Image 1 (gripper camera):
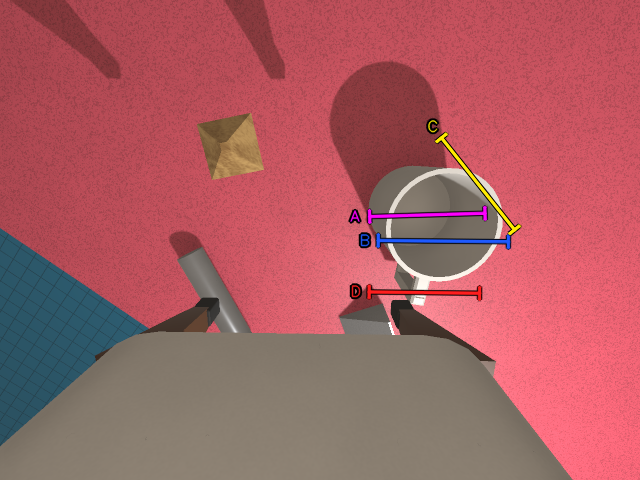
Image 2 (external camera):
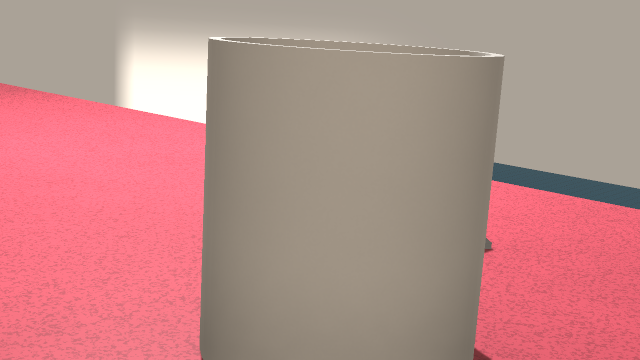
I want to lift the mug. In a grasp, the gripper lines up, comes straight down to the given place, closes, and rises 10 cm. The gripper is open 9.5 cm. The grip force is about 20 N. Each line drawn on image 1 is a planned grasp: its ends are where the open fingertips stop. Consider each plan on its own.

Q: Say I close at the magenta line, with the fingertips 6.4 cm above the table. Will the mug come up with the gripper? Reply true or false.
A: true

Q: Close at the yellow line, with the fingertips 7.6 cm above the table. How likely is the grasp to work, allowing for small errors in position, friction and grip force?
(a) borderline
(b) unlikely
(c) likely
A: b
